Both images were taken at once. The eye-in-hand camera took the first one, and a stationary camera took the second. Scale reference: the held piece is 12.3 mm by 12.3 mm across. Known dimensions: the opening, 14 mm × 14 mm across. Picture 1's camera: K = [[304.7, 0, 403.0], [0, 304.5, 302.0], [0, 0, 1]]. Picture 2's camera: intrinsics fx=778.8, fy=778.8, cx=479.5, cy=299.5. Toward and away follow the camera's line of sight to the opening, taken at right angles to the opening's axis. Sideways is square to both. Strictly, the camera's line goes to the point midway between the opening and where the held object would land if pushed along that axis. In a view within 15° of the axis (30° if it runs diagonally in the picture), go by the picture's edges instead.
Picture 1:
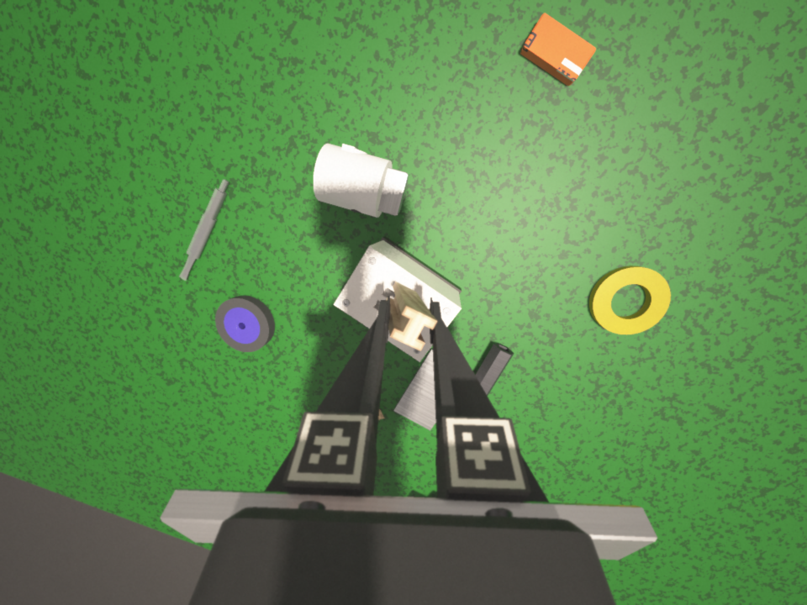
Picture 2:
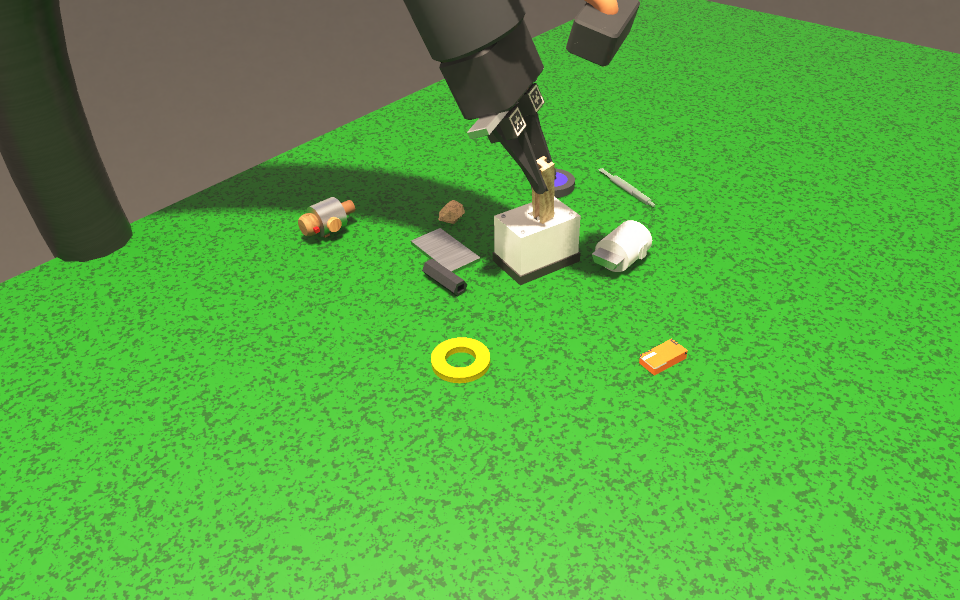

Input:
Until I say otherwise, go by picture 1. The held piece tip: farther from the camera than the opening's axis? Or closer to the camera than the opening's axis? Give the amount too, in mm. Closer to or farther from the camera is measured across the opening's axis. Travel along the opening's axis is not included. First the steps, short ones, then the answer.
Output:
Picture 1: tip at (400, 296), opening at (390, 304)
Picture 2: tip at (543, 216), opening at (539, 214)
Let g be the gap along the axis, d the offset away from picture 1's camera, and s the offset to the right in picture 1
s ≈ 2.3 mm
In picture 1 it looks -6.4 mm out along the axis: 0.33 g + 0.94 d - 0.02 s = -6.4
In picture 2 it looks -2.2 mm out along the axis: 0.85 g + 0.41 d - 0.34 s = -2.2
Solving: g = 1.9 mm, d = -7.4 mm
Final answer: closer, 7.4 mm
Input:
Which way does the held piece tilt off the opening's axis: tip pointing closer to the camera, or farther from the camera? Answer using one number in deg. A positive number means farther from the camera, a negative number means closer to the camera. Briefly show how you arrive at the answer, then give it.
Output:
Tip at (400, 296)
50 mm back along its center line: (411, 323)
If it were straight, that would be at (381, 331)
The difference has a component of 20.5 px closer to the camera
At about 2.49 px/mm, that's 20.5 / 2.49 = 8.2 mm
Its rear end leans asin(8.2 / 50) = 9° that way, so its tip points farther from the camera
Final answer: 9
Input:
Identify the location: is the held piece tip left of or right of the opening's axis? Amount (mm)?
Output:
right, 2.3 mm
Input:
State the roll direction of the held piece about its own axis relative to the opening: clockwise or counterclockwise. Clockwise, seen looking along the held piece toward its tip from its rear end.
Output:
counterclockwise
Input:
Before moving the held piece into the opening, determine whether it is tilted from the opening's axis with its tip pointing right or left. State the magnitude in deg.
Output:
left, 9°
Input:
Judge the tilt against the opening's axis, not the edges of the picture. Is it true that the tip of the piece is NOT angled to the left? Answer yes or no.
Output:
no
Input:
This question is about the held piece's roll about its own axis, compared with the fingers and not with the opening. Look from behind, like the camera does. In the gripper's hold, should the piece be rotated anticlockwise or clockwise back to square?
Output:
It should be rotated anticlockwise by 26 degrees.
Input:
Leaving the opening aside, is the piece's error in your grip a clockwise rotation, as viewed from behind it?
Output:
Yes
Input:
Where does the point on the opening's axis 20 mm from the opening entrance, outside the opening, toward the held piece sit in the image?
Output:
(383, 316)
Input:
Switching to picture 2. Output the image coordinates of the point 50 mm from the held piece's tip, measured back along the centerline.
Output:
(543, 170)
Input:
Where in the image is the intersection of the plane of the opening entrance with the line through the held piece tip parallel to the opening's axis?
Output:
(543, 218)
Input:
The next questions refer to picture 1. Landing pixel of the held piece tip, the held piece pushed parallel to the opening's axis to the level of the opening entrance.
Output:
(400, 295)
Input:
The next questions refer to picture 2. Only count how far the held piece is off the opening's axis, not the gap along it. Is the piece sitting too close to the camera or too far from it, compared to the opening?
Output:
Too close
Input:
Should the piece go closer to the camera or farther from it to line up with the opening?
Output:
Farther
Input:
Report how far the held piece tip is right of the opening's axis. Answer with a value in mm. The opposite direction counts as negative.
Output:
3.0
